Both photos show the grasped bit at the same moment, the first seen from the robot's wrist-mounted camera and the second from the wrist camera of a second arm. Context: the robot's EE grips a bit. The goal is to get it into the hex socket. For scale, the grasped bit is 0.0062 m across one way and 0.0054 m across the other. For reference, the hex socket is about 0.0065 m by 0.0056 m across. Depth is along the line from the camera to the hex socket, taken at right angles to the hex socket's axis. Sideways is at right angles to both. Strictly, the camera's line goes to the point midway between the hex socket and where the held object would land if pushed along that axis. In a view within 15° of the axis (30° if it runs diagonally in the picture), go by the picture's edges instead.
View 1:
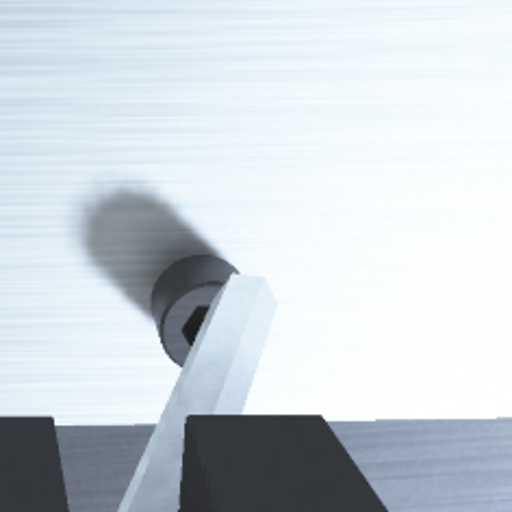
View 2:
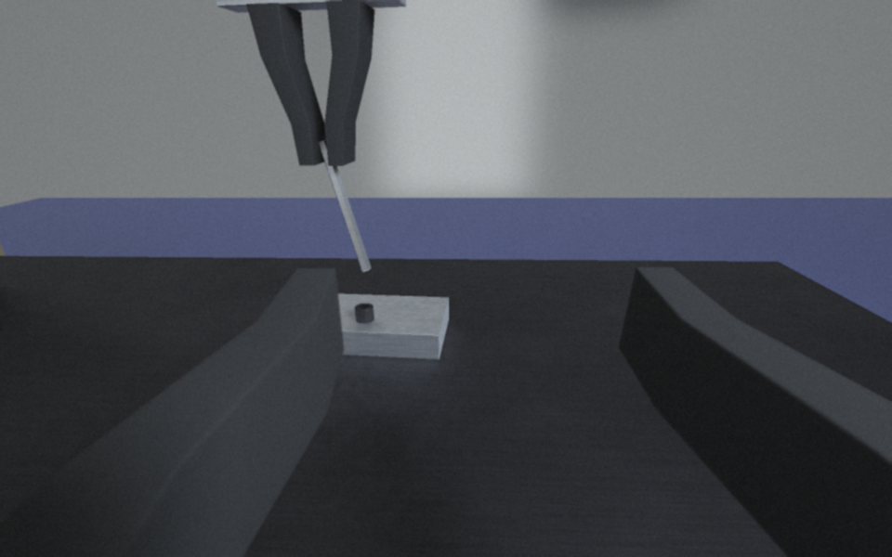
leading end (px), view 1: (246, 300)
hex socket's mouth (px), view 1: (210, 329)
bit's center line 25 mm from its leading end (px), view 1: (213, 384)
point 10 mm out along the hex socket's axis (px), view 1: (225, 367)
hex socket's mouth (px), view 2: (364, 306)
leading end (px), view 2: (366, 270)
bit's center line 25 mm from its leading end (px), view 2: (352, 229)
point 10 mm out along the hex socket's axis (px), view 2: (362, 290)
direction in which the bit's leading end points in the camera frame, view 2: [0.28, 0.93, 0.23]
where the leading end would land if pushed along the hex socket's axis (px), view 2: (368, 298)
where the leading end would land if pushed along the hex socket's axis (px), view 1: (216, 234)

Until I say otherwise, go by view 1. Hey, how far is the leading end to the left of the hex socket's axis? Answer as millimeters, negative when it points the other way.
-4.5

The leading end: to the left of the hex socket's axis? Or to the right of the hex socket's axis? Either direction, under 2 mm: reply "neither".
right

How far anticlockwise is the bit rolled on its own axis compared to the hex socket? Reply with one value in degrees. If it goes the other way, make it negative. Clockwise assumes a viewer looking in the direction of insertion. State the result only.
-1

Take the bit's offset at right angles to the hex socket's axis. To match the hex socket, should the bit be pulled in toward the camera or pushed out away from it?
Pushed out

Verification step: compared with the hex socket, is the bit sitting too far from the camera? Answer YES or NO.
NO

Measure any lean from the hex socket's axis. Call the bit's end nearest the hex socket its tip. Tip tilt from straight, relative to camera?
12° away from the camera.

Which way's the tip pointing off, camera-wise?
Away from the camera.
